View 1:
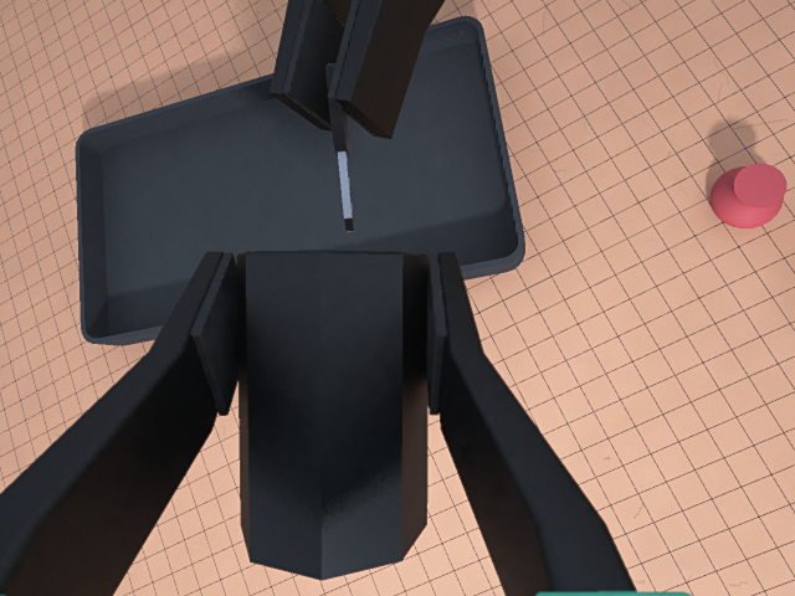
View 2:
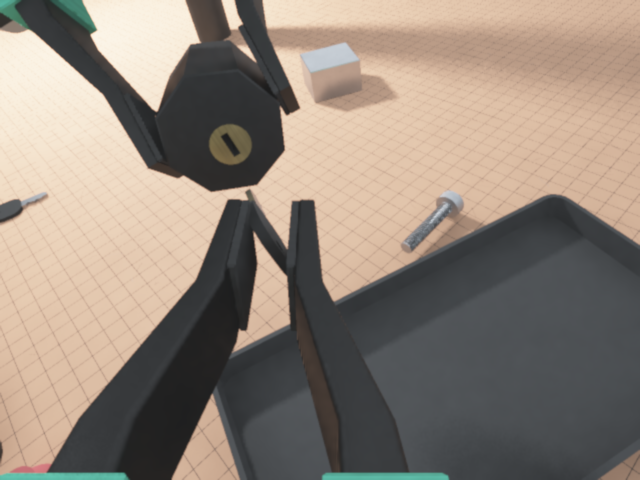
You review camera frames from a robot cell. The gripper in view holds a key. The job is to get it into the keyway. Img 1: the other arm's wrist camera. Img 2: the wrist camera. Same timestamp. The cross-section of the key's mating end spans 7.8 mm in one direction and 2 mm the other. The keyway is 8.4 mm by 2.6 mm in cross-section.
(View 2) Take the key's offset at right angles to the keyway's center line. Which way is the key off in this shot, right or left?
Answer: It's off to the right.
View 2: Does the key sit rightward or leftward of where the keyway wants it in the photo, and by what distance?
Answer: Rightward, 4.2 mm
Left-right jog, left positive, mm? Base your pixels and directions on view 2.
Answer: 4.2 mm
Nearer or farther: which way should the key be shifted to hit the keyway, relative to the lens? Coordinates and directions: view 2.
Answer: Nearer
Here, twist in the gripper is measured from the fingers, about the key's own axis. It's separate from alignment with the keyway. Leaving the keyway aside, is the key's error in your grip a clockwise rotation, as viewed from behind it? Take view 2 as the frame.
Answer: No
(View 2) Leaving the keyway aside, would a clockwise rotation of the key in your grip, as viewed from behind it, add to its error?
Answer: No
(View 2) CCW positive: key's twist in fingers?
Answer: +27.5°
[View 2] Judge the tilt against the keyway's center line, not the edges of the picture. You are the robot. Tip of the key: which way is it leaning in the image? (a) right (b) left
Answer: b
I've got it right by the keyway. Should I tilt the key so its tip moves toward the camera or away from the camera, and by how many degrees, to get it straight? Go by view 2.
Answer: Tip toward the camera, 1.8°
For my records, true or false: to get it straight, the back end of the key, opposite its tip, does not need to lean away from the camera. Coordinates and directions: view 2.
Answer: False
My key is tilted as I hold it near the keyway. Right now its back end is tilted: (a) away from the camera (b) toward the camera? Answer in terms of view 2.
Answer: b
